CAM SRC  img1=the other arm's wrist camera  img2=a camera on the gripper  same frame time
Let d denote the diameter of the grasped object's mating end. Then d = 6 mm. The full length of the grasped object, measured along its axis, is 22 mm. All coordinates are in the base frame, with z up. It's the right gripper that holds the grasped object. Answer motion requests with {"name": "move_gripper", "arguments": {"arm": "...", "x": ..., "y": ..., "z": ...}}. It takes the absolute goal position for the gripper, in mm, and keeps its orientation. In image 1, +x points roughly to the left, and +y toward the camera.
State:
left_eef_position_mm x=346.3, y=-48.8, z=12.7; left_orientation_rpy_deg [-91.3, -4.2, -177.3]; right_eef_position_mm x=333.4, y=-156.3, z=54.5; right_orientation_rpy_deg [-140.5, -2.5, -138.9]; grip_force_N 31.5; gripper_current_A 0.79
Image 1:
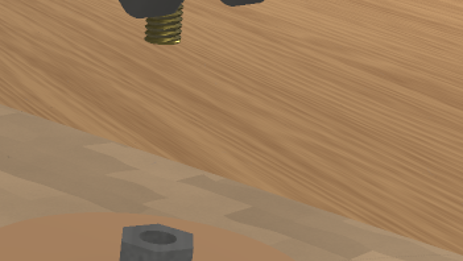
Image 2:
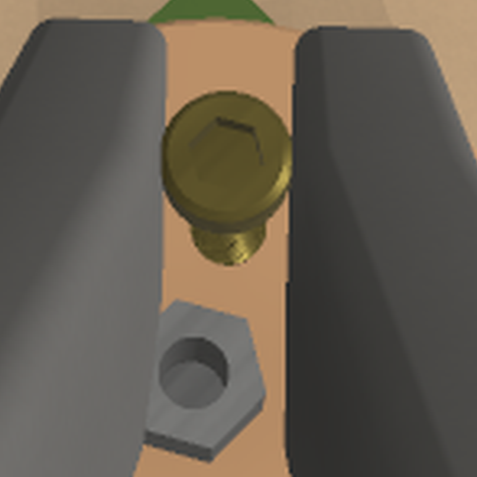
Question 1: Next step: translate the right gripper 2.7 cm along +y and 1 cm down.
{"name": "move_gripper", "arguments": {"arm": "right", "x": 333.4, "y": -129.3, "z": 44.5}}
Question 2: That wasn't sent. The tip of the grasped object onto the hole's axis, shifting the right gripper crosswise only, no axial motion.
{"name": "move_gripper", "arguments": {"arm": "right", "x": 331.1, "y": -150.9, "z": 54.5}}
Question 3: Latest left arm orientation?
[-91.3, -4.2, -177.3]
